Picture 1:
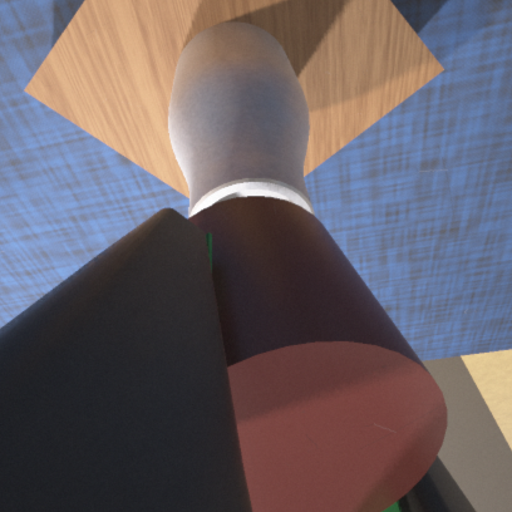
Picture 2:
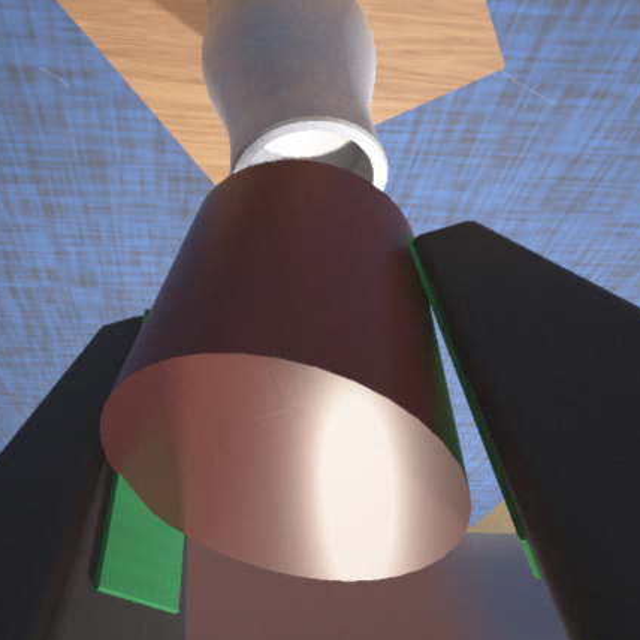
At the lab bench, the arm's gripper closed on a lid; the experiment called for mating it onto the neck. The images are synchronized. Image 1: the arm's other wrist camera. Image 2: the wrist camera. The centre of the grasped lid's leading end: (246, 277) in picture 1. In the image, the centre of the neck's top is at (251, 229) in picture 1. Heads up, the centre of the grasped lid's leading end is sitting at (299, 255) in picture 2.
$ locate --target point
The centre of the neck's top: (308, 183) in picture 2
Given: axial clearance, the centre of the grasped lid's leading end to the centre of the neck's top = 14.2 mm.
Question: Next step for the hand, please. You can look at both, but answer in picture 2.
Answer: Tilt the lid's tail end 10° right and 12° farther from the camera, pivoting on its leading end. Move the lid 3 mm right and 1 mm closer to the camera. Then push it straight on.
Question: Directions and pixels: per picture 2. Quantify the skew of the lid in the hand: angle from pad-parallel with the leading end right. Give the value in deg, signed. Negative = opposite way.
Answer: +7
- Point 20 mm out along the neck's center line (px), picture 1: (262, 313)
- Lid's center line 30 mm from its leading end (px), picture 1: (298, 454)
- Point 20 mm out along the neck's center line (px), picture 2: (326, 281)
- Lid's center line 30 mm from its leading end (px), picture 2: (271, 476)
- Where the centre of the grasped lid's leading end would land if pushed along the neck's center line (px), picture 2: (291, 189)
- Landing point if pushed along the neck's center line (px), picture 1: (241, 221)
